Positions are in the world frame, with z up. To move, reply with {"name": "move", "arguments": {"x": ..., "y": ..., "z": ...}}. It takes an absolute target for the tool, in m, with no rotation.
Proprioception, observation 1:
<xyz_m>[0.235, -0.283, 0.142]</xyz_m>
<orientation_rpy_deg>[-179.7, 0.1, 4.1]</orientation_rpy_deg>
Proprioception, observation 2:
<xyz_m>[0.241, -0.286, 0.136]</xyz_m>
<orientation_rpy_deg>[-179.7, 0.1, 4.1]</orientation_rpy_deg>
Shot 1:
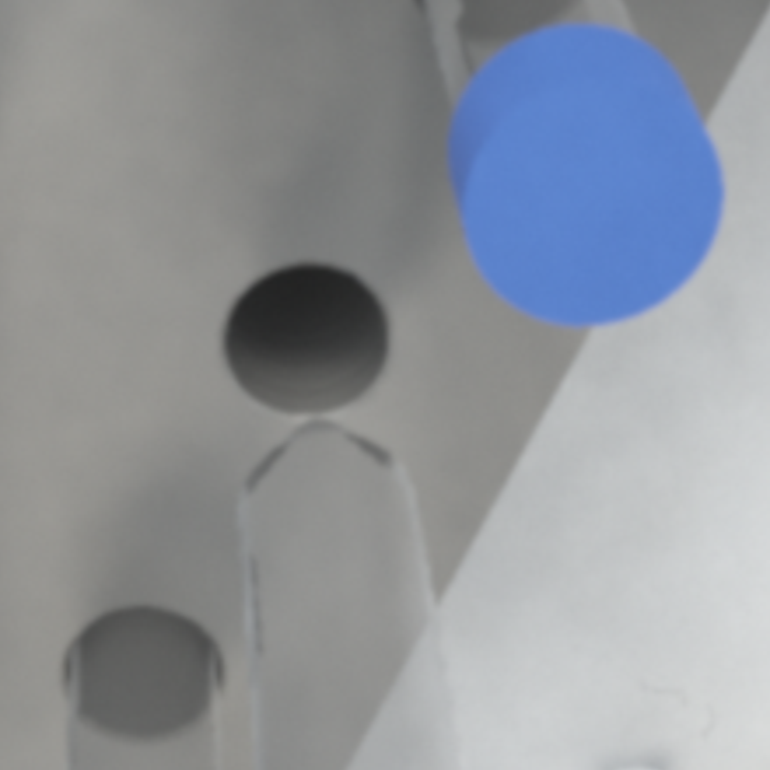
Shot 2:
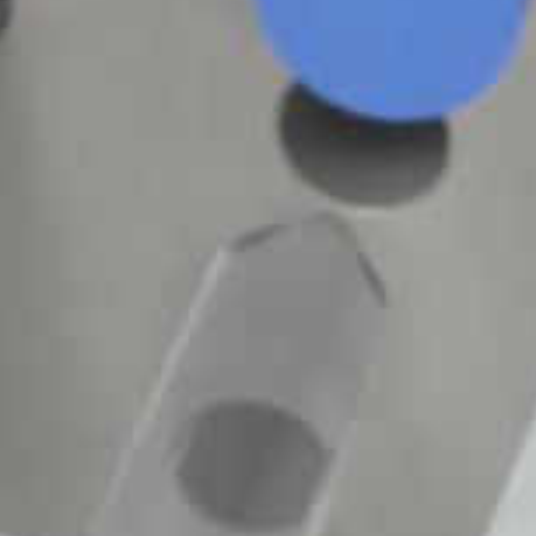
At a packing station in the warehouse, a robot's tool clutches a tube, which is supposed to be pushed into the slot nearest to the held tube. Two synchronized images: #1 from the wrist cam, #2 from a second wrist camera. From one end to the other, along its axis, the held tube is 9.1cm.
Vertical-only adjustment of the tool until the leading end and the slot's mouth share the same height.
{"name": "move", "arguments": {"x": 0.241, "y": -0.286, "z": 0.119}}

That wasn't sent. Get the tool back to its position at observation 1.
{"name": "move", "arguments": {"x": 0.235, "y": -0.283, "z": 0.142}}
